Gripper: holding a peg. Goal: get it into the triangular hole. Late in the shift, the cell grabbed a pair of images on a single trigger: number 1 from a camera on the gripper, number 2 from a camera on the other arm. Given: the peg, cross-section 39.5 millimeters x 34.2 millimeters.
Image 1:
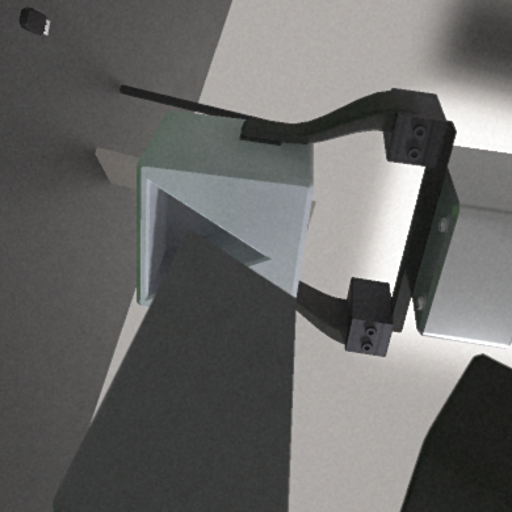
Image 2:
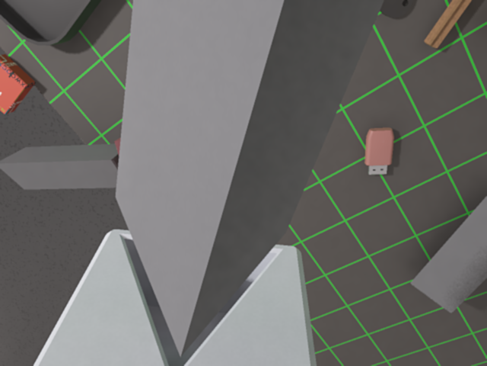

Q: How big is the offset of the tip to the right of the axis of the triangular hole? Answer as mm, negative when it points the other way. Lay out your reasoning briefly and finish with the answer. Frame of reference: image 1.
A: Tip at (223, 289), triangular hole at (187, 248)
Gap along the axis ≈ 23.5 mm
Pushed straight in, it lands at (232, 247)
Its miss has a component of 42.6 px right
Scale that way ≈ 2.92 px/mm
Offset = 42.6 / 2.92 = 14.6 mm
Answer: 14.6

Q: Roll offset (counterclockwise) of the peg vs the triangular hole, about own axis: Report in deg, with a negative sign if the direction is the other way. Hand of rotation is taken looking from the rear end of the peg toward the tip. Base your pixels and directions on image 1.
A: 2

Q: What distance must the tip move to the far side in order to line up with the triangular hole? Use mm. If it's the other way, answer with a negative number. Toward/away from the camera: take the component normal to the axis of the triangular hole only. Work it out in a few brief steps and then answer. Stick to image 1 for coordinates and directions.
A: Image 1: tip at (223, 289), triangular hole at (187, 248)
Image 2: tip at (196, 254), triangular hole at (193, 277)
Let g be the gap along the axis, d the offset away from image 1's camera, and s the offset to the right in image 1
s ≈ 14.6 mm
In image 1 it looks 8.7 mm out along the axis: 0.58 g + 0.82 d - 0.05 s = 8.7
In image 2 it looks 0.5 mm across the axis (right is positive): -0.96 d - 0.29 s = 0.5
Solving: g = 23.2 mm, d = -4.9 mm
Answer: 4.9

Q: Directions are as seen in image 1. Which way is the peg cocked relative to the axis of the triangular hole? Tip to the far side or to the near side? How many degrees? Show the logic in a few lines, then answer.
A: If it were straight, the peg would be seen about 38° from end-on
It's seen about 28° from end-on
Its rear end leans 38 - 28 = 10° to the near side, so its tip points to the far side
Answer: 10° to the far side

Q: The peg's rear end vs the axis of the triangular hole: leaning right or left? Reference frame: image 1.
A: Left

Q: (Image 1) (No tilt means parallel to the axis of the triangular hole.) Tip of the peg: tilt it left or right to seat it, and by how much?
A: Left by 2°
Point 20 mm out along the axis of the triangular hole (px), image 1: (176, 283)
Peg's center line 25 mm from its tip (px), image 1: (211, 332)
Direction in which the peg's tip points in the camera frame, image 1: [0.05, -0.32, 0.95]
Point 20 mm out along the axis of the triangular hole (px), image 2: (195, 219)
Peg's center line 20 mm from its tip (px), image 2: (218, 171)
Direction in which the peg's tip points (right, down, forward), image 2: [-0.26, 0.82, 0.51]
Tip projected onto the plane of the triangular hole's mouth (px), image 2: (194, 326)
